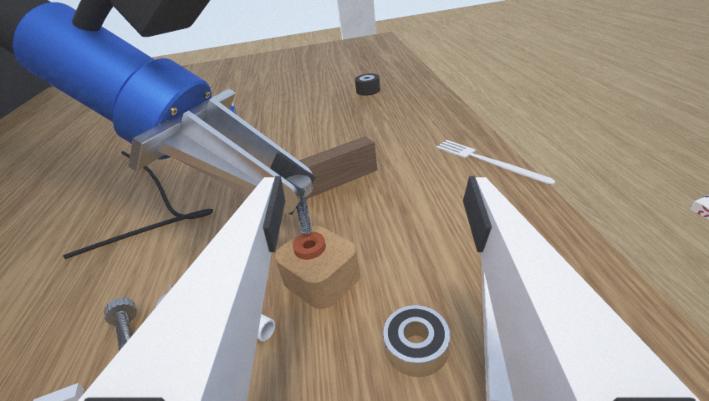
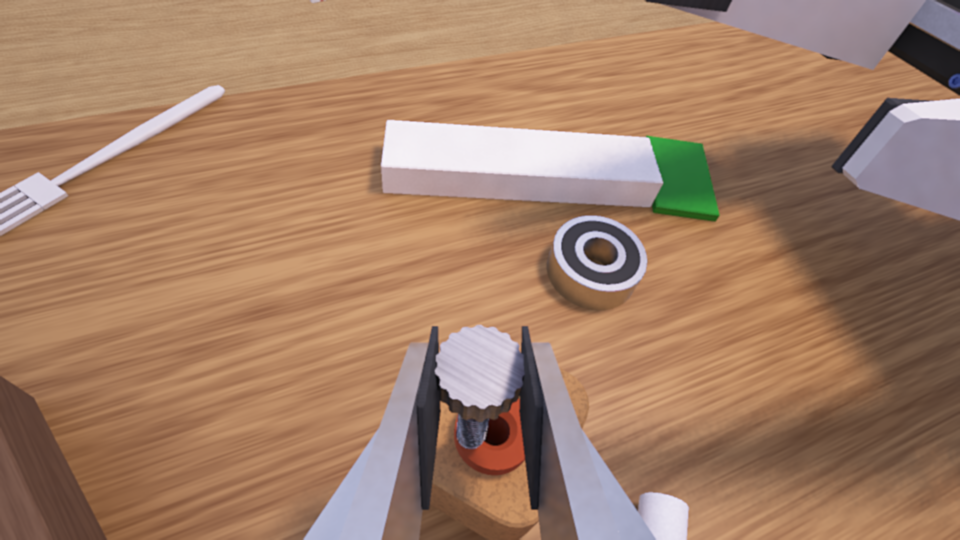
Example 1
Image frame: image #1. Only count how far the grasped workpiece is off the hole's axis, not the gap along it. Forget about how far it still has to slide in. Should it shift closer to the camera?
Yes
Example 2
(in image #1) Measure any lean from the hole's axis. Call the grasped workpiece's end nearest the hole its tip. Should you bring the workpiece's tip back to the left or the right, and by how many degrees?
The right, 3°
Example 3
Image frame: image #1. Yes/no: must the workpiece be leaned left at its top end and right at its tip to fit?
yes
